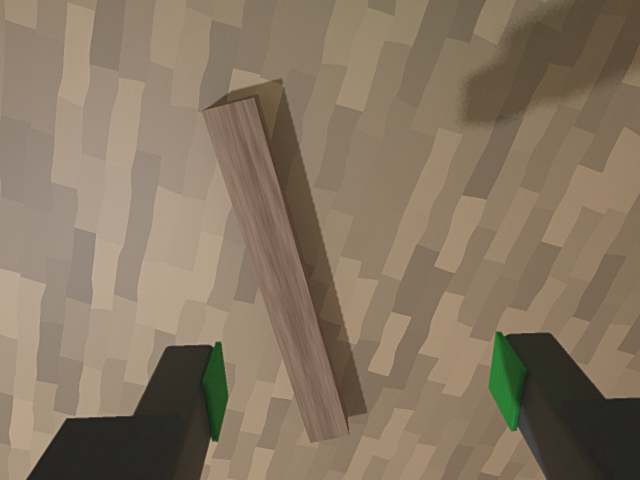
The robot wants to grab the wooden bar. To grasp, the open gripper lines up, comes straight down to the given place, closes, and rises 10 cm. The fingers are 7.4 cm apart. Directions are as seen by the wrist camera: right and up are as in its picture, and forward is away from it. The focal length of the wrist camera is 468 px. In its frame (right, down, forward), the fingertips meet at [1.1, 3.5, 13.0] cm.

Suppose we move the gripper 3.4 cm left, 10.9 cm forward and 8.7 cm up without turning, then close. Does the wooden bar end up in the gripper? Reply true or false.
true
